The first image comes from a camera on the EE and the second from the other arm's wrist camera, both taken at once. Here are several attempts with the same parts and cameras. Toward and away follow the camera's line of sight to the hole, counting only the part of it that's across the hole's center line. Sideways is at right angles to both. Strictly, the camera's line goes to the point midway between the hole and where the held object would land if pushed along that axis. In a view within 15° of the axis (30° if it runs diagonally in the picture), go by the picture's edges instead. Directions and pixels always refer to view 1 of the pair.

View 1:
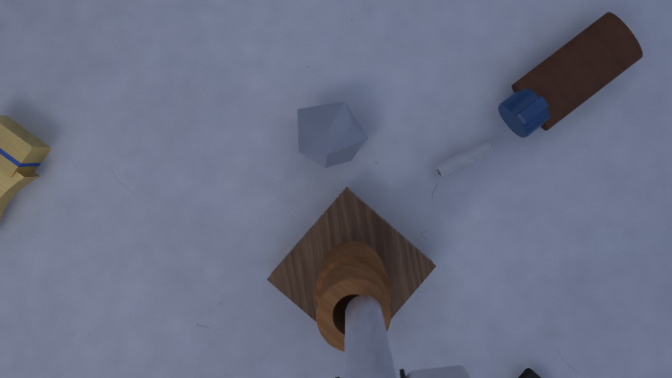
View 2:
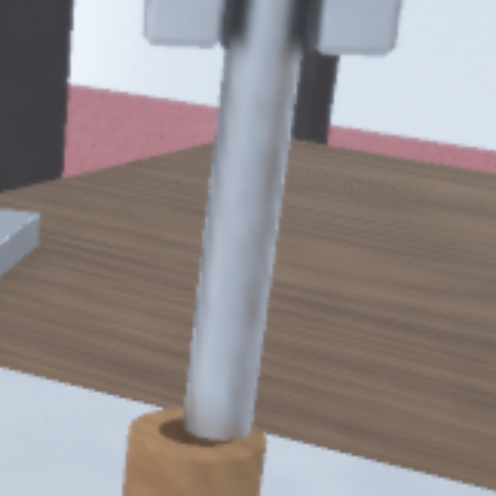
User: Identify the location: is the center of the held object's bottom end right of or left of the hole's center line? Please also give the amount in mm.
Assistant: right, 3.2 mm
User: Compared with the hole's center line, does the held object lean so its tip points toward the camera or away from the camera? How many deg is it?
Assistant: 0°
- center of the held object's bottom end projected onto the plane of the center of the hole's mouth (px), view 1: (363, 312)
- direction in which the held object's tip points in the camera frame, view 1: [-0.05, 0.02, 1.00]

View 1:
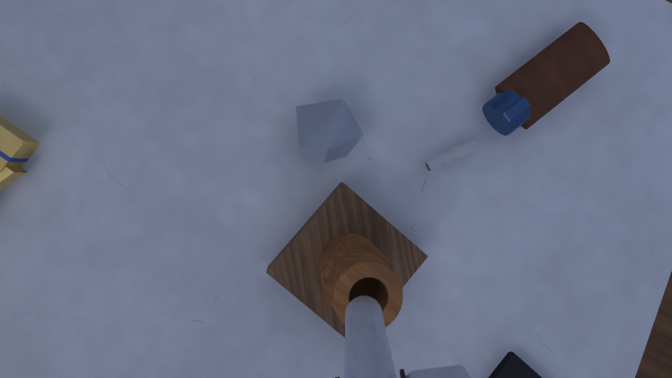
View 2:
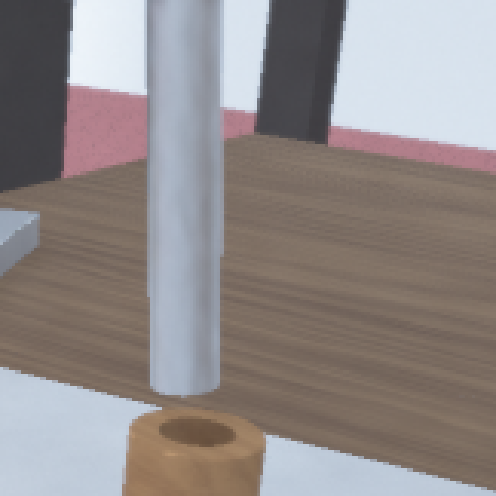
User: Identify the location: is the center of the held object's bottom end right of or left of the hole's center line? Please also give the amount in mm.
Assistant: left, 4.0 mm
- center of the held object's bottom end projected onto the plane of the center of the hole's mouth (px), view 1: (359, 306)
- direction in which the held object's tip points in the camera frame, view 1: [-0.05, 0.02, 1.00]
